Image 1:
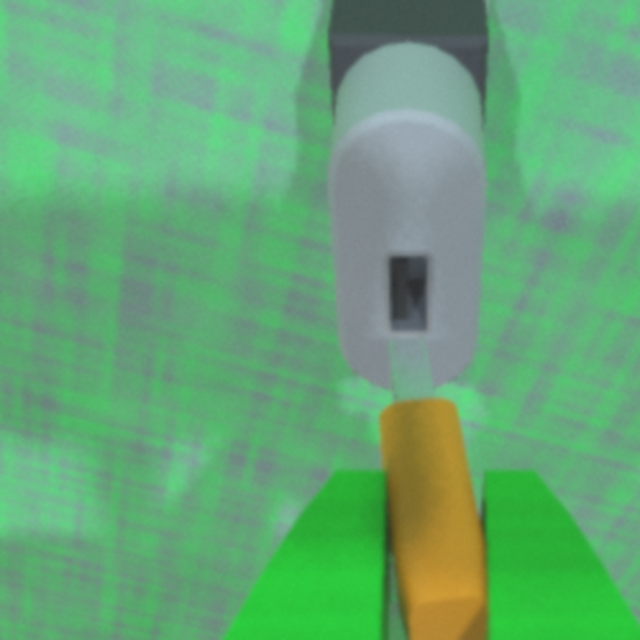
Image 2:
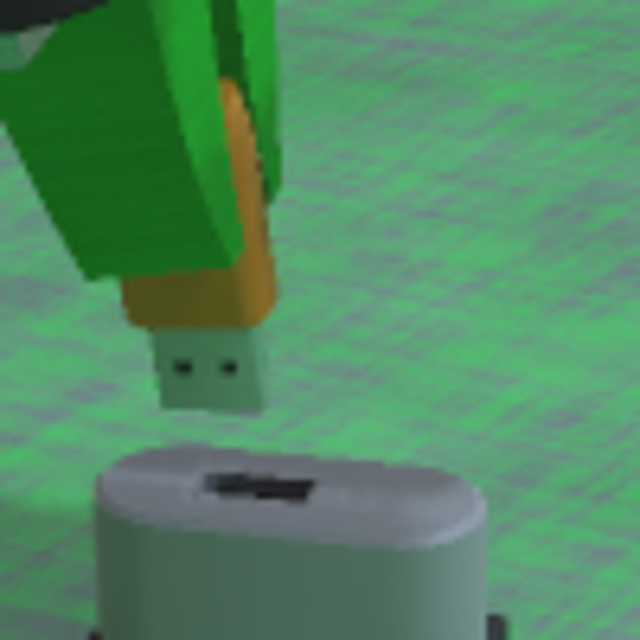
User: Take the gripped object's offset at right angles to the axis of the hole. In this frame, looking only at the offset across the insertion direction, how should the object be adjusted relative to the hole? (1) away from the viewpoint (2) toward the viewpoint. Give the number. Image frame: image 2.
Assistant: 2
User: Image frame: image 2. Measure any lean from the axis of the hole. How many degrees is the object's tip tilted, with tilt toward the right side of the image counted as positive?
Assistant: 7°
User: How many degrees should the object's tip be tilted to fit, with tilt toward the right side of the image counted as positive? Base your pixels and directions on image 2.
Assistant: -7°
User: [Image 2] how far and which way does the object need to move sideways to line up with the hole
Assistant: 4 mm right
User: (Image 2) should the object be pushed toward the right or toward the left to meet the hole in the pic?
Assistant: toward the right
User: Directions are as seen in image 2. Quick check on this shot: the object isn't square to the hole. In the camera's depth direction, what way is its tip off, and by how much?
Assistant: Away from the camera, 6°
